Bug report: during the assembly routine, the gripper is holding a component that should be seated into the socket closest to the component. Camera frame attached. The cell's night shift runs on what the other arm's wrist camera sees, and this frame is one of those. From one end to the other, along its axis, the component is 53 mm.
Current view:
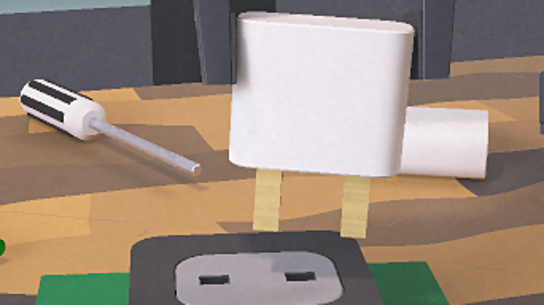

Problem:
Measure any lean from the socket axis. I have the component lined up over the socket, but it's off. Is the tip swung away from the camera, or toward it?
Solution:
Toward the camera.

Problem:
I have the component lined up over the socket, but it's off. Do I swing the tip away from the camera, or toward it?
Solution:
Away from the camera.

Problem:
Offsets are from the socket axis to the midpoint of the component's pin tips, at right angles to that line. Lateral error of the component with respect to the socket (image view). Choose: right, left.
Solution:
Right

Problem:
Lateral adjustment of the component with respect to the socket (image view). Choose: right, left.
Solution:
Left

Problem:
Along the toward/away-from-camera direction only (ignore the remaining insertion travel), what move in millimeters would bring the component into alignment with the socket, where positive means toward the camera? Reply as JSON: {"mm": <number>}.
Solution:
{"mm": 2.5}

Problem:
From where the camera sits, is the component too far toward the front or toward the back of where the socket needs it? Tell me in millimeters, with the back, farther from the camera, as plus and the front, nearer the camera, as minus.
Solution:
+2.5 mm

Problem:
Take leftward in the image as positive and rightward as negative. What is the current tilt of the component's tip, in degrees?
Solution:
3°

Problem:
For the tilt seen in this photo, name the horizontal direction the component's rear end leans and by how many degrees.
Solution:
Right, 3°

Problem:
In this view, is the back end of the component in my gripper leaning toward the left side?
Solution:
No
